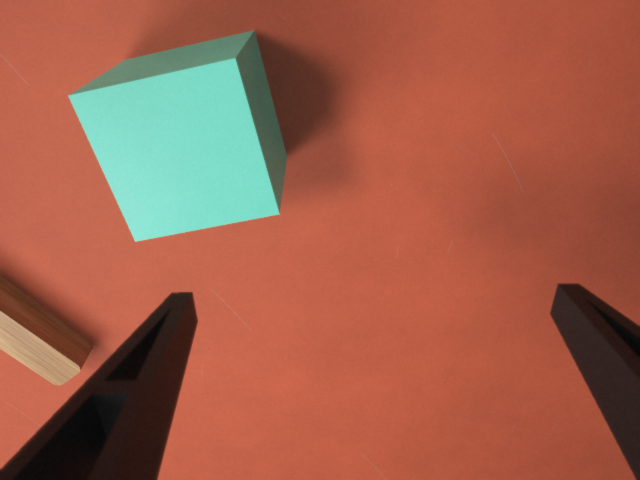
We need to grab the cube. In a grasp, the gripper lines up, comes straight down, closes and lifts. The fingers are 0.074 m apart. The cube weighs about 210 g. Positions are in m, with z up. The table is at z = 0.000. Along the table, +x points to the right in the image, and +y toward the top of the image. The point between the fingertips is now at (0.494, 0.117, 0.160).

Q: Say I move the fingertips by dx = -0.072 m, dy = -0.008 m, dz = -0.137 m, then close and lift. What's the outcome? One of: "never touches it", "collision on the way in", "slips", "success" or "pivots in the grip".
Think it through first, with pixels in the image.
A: Open fingertips: (98, 130) and (264, 126)
Their height above the table: 0.024 m
Way in: a finger hits the cube at (254, 147).
Answer: collision on the way in
